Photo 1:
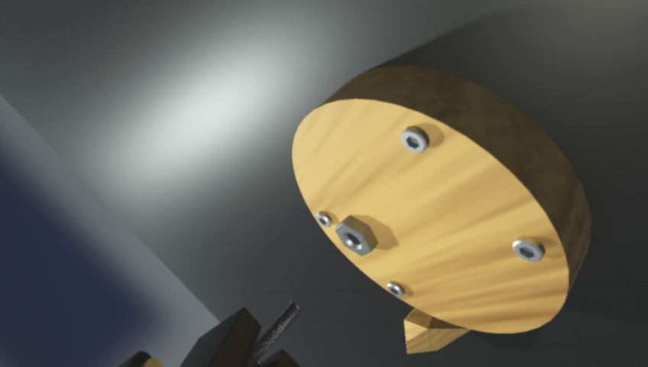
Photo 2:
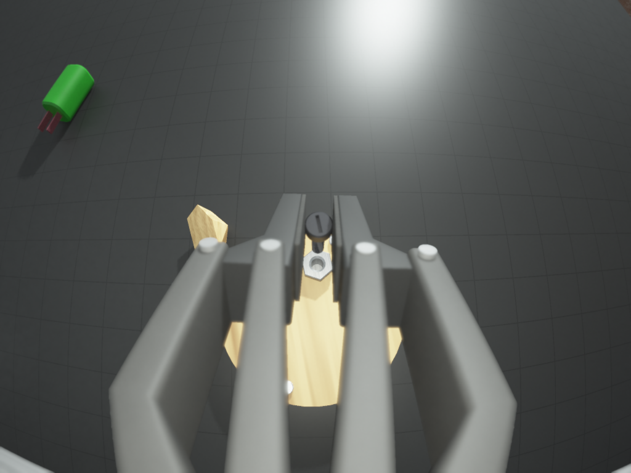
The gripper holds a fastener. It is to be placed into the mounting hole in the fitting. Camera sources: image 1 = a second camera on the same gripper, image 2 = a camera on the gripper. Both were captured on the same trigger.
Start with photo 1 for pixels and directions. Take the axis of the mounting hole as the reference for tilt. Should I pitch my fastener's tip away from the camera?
Yes.

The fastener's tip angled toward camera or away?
toward
